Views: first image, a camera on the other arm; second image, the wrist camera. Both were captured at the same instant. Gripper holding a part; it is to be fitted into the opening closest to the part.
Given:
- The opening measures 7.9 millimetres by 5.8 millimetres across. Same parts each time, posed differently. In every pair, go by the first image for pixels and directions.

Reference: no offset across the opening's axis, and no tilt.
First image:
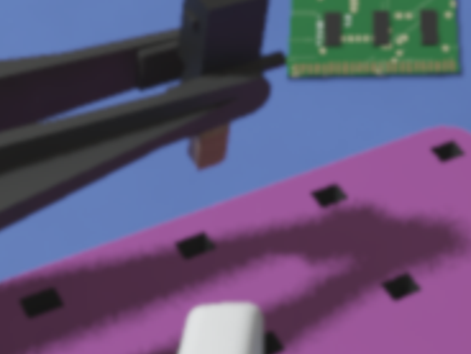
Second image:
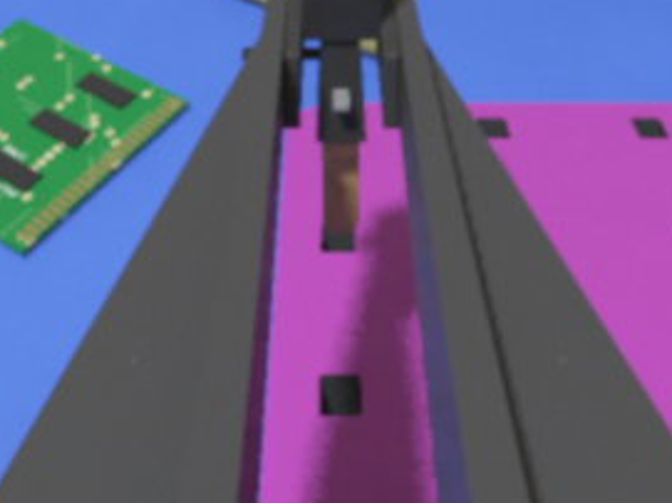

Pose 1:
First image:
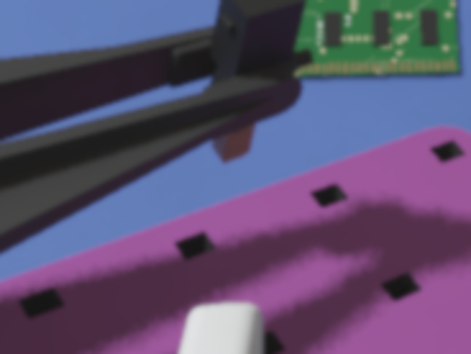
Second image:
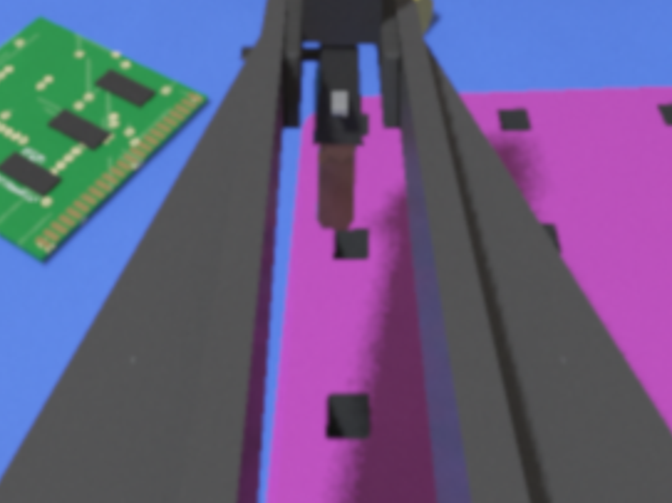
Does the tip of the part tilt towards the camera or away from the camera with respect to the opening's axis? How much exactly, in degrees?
away, 3.6 degrees
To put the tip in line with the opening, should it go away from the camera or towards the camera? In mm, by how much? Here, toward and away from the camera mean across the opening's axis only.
towards, 3.8 mm
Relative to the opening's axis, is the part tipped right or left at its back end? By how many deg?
right, 2.8 degrees
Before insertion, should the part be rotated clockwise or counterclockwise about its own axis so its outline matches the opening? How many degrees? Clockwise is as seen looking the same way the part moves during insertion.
clockwise, 1.8 degrees
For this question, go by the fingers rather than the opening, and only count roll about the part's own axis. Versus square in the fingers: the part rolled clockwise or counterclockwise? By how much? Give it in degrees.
counterclockwise, 0.1 degrees
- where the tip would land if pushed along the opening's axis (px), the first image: [218, 234]

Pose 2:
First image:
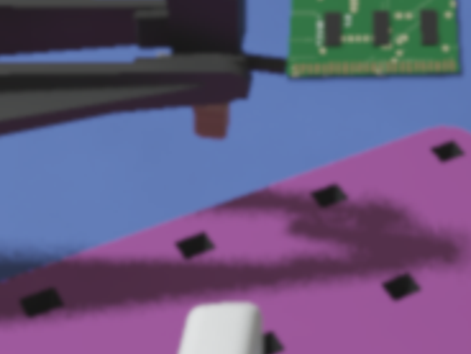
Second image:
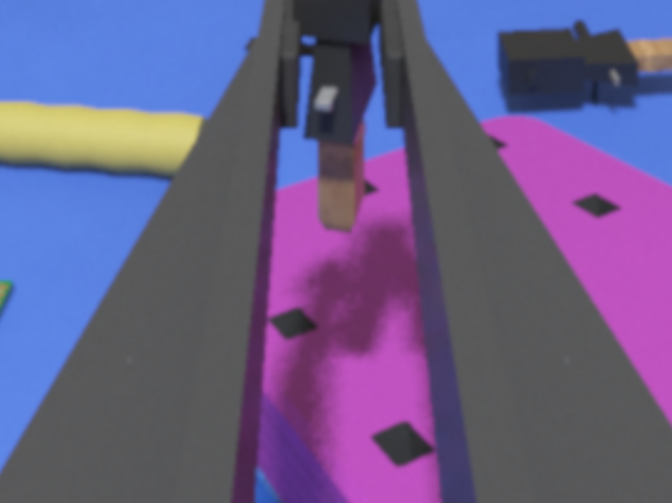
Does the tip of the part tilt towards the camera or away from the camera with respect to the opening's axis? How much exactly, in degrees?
away, 7.9 degrees
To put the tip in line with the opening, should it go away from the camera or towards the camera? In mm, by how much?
towards, 4.3 mm
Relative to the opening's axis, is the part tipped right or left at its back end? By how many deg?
left, 5.9 degrees
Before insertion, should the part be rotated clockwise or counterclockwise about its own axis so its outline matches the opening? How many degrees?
counterclockwise, 39.3 degrees
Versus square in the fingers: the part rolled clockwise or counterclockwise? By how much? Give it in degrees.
clockwise, 12.9 degrees
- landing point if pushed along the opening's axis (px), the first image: [199, 230]

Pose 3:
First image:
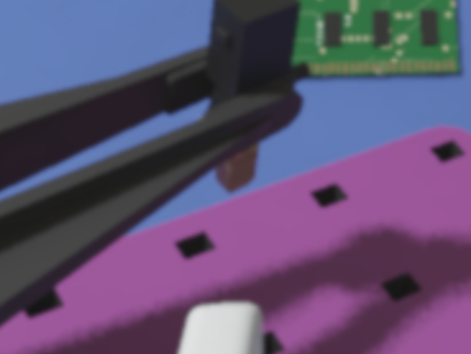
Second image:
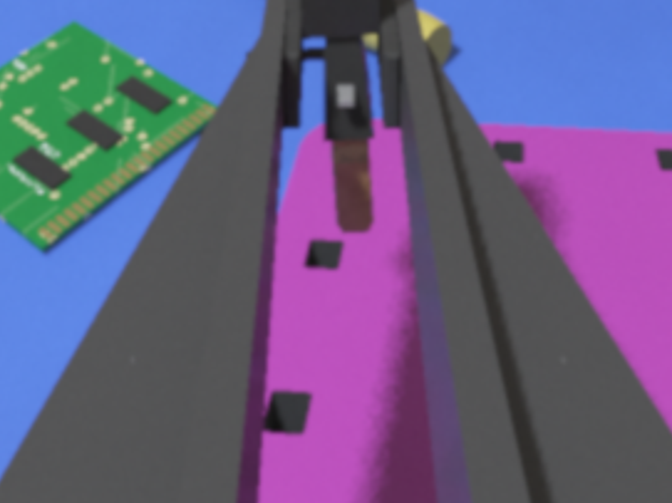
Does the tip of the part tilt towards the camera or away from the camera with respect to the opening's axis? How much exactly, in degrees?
towards, 2.9 degrees
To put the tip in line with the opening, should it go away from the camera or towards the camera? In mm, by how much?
away, 7.1 mm
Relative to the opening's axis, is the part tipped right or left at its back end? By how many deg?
left, 0.8 degrees
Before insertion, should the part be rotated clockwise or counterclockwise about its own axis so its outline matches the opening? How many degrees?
clockwise, 7.8 degrees
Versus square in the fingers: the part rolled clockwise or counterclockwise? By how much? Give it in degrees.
clockwise, 0.1 degrees
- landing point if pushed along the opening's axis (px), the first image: [220, 274]

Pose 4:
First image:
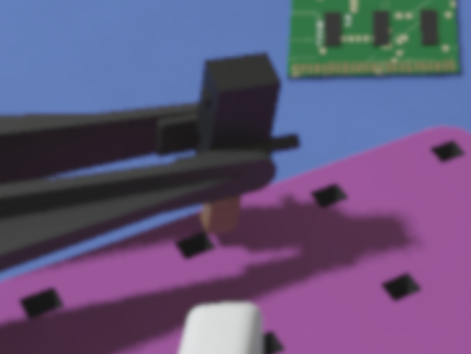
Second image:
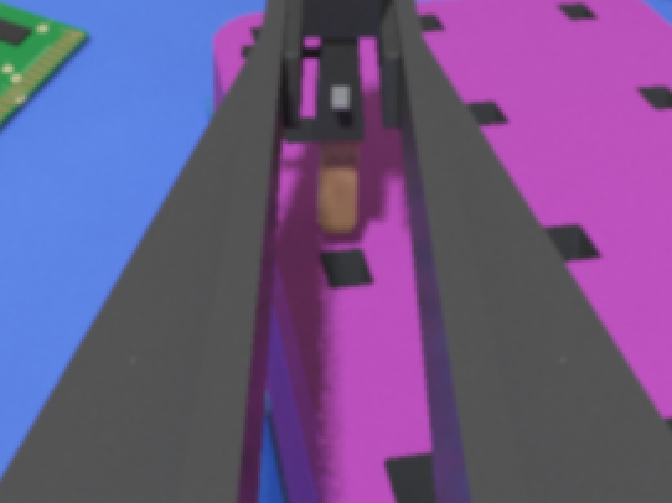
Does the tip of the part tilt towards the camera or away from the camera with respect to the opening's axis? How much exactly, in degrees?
away, 0.2 degrees
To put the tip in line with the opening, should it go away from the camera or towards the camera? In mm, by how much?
towards, 3.1 mm
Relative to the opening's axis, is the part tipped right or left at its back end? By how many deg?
right, 0.8 degrees
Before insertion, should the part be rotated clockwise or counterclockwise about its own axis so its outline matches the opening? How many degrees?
counterclockwise, 11.0 degrees
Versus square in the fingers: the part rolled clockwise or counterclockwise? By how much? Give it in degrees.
0.0 degrees
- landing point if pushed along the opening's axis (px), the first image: [216, 236]
